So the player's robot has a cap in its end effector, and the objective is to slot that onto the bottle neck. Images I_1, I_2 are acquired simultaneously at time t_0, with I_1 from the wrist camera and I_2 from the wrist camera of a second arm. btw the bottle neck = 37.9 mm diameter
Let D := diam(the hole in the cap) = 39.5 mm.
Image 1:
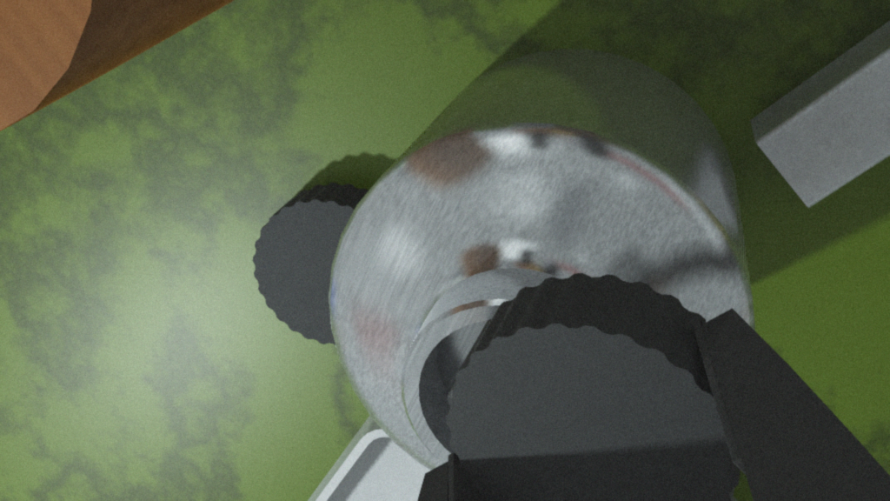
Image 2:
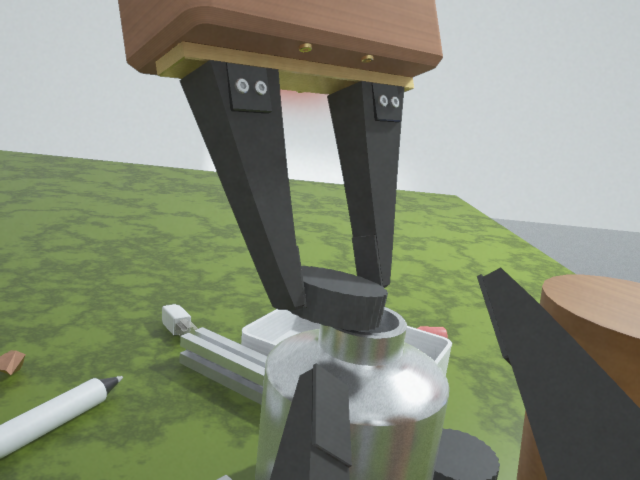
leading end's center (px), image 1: (604, 392)
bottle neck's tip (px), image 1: (507, 402)
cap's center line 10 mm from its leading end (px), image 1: (590, 432)
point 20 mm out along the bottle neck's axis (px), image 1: (484, 473)
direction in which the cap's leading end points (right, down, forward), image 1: [0.35, -0.47, 0.81]
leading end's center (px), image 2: (330, 311)
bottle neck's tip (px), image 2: (364, 317)
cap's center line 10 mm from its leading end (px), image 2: (335, 289)
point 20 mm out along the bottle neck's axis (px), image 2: (370, 274)
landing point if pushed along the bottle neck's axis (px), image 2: (329, 321)
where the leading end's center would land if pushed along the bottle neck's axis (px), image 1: (606, 378)
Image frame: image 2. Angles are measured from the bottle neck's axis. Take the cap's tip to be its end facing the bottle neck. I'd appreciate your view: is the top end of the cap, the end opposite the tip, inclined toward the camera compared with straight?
No
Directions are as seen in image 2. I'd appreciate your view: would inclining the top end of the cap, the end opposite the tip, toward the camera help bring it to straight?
Yes
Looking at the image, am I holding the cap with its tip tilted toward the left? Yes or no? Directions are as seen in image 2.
Yes
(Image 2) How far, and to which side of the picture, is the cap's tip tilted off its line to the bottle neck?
5.6° to the left
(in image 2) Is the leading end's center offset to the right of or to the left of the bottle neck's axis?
left
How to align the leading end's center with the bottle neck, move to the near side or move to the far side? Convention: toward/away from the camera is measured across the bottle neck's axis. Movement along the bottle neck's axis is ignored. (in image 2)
far side
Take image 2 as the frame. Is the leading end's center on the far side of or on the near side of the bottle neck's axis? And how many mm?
9 mm to the near side
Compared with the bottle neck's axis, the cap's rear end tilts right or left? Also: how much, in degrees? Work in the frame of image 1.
5.7° left
